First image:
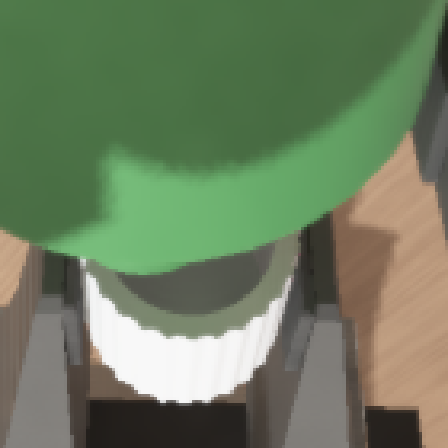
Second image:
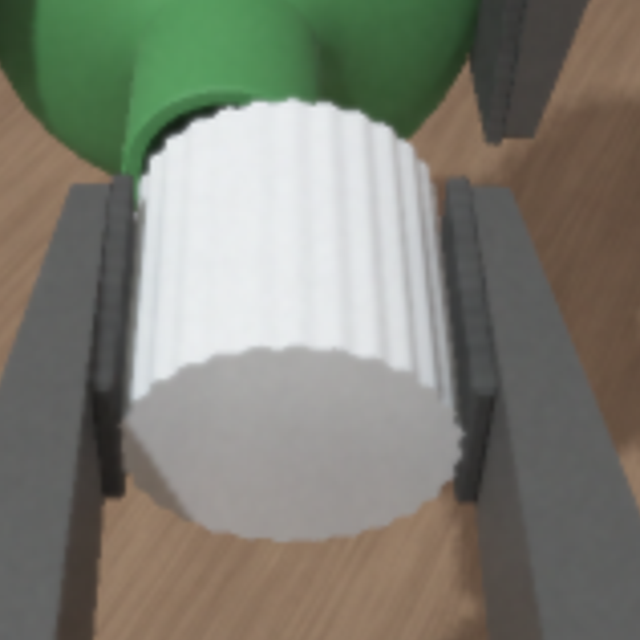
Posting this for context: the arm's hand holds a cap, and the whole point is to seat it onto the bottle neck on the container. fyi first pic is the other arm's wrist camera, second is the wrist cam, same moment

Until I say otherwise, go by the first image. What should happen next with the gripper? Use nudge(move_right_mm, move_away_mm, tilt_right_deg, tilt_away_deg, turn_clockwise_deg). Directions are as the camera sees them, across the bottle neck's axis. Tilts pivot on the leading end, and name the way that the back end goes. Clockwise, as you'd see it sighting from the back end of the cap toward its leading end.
nudge(-5.3, -0.3, 1, -11, 0)

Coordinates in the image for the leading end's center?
[188, 223]

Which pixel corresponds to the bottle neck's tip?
[142, 201]

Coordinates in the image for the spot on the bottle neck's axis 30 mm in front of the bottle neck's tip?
[140, 340]

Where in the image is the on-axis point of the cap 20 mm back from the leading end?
[182, 286]

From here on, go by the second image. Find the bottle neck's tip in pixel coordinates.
[225, 175]

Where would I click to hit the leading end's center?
[286, 207]

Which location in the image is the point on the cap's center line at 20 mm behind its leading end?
[289, 409]

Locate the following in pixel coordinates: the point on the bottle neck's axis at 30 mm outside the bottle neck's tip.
[218, 429]

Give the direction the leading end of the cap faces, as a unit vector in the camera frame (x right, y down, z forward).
[0.02, -0.65, 0.76]

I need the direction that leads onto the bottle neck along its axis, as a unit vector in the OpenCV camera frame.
[0.02, -0.49, 0.87]

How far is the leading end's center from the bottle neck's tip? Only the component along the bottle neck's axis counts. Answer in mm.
4.4 mm

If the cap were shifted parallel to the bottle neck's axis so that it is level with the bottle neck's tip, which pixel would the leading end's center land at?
[285, 176]

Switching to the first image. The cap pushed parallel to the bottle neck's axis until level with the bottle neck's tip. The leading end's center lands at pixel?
[190, 201]
